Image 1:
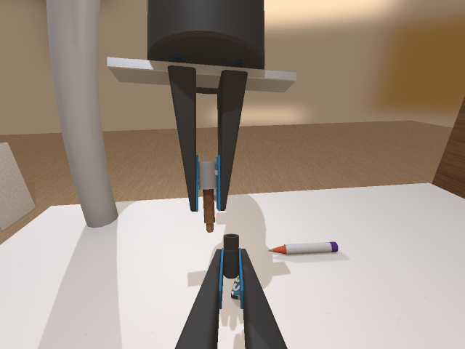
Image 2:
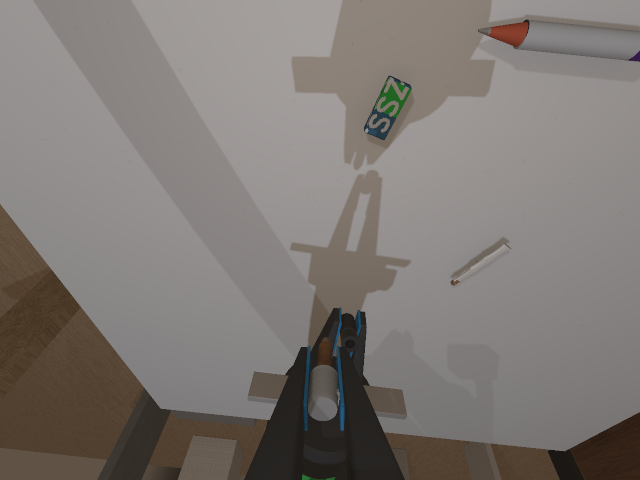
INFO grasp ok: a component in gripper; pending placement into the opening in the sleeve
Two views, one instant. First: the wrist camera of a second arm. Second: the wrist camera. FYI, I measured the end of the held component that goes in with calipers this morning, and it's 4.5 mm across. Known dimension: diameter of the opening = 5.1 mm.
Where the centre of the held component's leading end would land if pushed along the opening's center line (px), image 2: (326, 337)
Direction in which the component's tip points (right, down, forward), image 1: [0.05, 1.00, -0.03]
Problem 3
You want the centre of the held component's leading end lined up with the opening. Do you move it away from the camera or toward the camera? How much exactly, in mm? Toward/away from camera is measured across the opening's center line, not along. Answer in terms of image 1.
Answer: Toward, 2.6 mm
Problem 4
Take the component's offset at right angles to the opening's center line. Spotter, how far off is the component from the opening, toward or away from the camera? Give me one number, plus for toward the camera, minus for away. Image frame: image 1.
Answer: -2.6 mm
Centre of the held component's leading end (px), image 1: (210, 231)
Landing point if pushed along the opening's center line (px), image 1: (210, 235)
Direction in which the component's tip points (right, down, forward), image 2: [0.05, -0.26, 0.96]
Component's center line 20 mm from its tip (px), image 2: (324, 366)
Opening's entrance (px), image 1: (231, 235)
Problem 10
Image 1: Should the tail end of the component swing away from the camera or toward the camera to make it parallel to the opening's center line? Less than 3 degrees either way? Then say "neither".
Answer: neither
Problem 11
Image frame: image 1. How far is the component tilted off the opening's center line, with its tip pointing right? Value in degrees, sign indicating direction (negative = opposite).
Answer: 3
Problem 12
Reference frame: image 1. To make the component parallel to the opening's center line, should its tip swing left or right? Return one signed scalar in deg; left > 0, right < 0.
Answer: 3
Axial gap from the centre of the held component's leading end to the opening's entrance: 1.9 mm
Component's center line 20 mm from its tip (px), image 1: (208, 199)
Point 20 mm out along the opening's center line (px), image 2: (354, 371)
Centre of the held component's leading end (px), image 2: (326, 339)
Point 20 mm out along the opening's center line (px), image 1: (230, 202)
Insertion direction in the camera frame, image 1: [0.00, 1.00, -0.03]
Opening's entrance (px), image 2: (350, 344)
